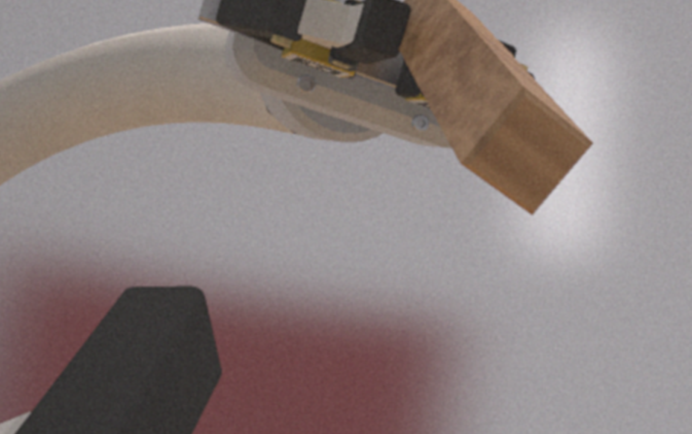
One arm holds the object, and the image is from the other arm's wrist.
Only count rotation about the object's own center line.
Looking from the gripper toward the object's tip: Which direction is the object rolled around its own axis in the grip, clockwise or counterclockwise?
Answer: counterclockwise
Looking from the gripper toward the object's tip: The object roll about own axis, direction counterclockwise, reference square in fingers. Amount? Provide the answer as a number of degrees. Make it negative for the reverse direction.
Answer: 17
